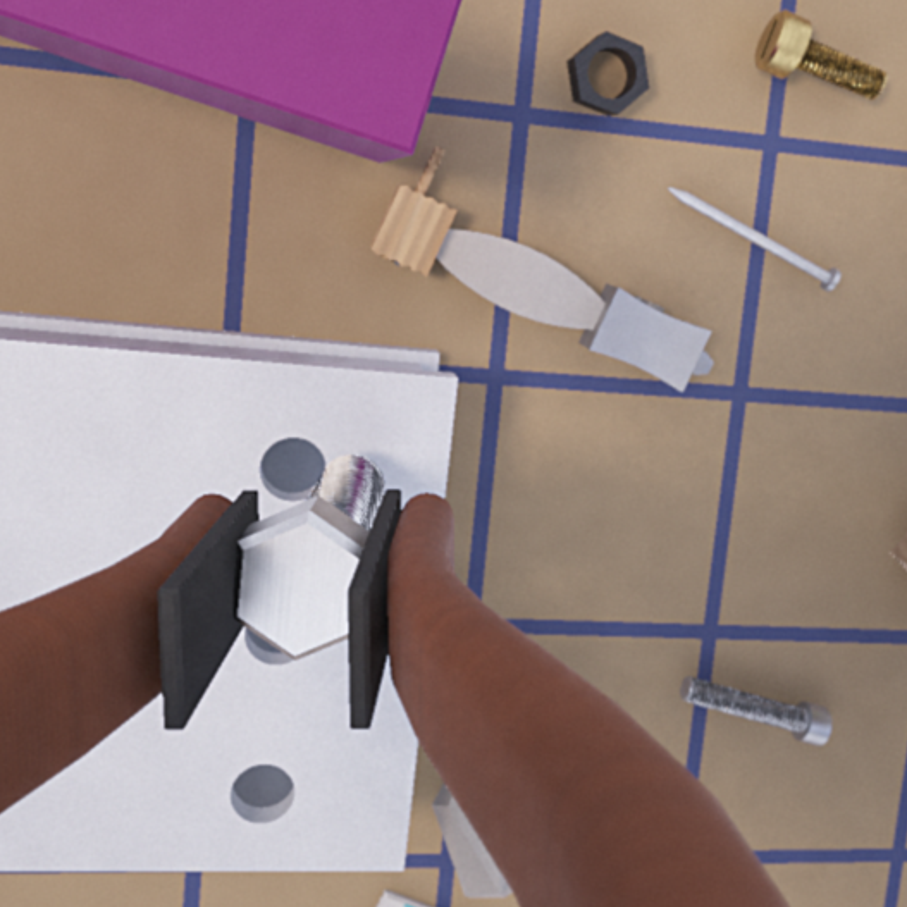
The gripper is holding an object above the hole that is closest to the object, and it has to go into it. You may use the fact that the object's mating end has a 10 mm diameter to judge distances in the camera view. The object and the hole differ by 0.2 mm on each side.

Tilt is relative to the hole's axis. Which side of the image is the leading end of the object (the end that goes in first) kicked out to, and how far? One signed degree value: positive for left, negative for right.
-9.7°

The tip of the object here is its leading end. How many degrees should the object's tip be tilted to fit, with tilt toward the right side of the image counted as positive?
-9.7°

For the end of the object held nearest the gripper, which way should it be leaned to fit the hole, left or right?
right

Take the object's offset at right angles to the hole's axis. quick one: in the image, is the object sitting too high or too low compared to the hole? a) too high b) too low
b

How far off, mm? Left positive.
-9.0 mm
